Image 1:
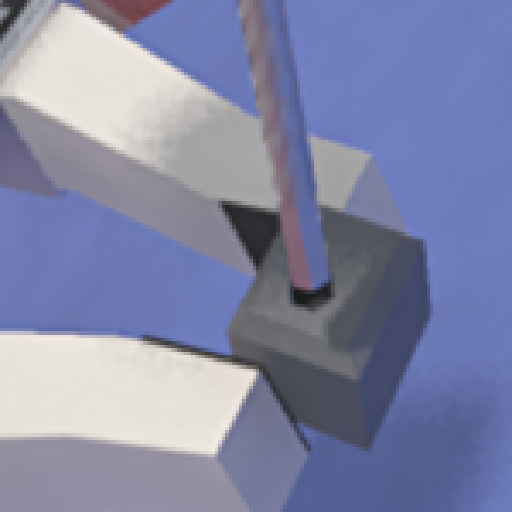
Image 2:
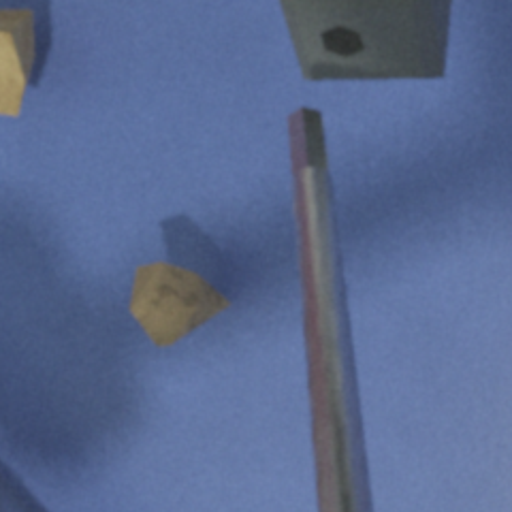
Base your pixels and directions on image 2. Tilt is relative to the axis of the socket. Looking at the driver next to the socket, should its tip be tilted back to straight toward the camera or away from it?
Its tip should be tilted back toward the camera.
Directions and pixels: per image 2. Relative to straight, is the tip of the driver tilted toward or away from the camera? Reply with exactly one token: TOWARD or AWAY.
AWAY
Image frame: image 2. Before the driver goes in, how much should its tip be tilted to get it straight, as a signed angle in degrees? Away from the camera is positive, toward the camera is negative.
-14°
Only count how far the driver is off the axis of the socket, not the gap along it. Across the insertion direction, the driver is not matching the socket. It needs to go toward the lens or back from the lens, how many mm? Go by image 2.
Toward the lens, 3.3 mm.
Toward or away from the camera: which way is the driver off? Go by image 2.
Away from the camera
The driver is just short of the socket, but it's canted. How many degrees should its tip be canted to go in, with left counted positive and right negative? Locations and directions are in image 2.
-10°
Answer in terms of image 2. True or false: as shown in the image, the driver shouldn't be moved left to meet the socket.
True
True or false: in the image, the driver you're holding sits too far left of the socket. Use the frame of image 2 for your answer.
True
